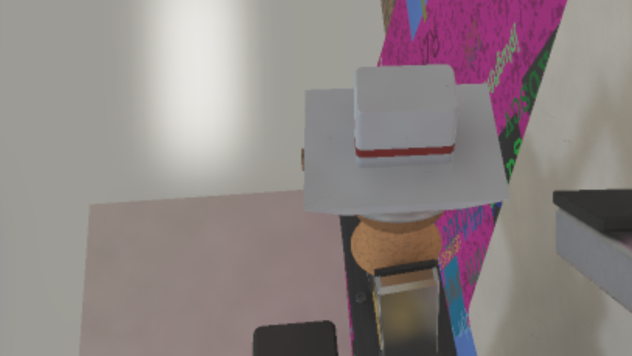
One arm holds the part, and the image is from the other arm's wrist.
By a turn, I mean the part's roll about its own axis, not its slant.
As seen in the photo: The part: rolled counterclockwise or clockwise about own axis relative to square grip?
Clockwise

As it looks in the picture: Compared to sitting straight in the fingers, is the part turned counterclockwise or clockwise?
Clockwise

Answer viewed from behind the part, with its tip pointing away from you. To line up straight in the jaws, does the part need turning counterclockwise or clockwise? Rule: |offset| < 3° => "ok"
Clockwise
